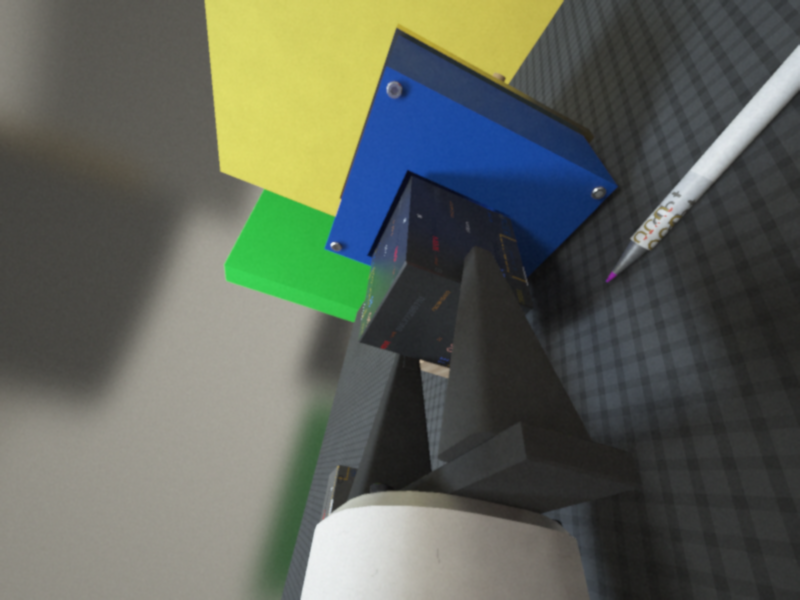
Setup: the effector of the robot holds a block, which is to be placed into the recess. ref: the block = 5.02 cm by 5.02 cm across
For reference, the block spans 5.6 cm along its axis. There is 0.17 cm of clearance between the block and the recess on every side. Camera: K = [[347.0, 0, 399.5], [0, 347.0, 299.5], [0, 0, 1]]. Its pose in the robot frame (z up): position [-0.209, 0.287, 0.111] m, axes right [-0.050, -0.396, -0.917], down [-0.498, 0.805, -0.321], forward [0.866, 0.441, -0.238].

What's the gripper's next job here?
Move the block 1.3 mm to the left. Then slide it straight in.
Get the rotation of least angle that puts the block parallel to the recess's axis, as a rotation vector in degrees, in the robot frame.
[0, 1, 0]
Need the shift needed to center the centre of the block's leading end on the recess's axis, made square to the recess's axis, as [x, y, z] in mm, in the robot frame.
[0.5, 1.4, 0.7]
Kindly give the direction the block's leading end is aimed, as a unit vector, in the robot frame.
[0.95, -0.32, 0.02]
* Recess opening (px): (434, 237)
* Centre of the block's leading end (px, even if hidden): (436, 238)
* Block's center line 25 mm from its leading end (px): (437, 272)
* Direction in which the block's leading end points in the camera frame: [0.06, -0.74, 0.67]
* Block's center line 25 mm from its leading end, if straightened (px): (436, 272)
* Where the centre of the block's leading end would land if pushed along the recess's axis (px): (436, 235)
